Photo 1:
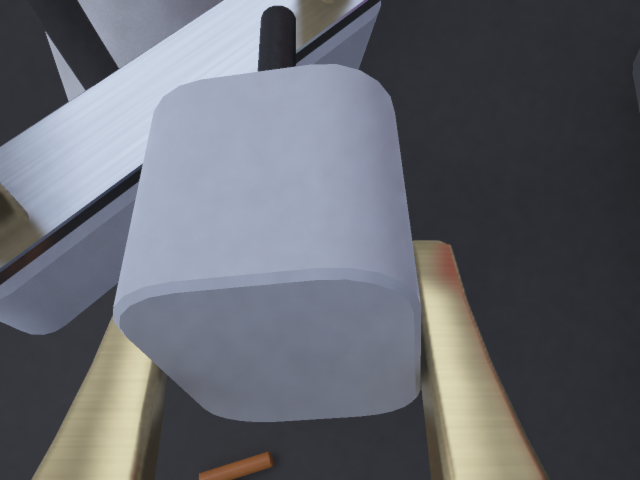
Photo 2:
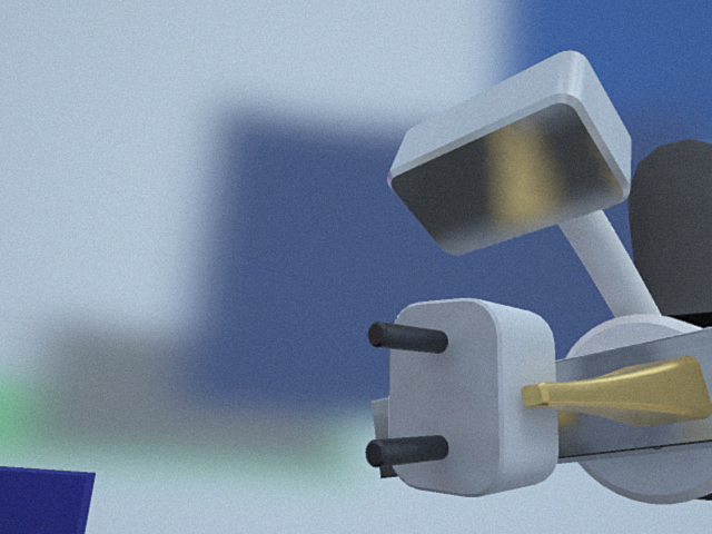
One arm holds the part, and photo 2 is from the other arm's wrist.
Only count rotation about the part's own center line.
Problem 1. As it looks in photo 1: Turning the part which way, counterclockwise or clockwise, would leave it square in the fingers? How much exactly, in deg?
11° clockwise
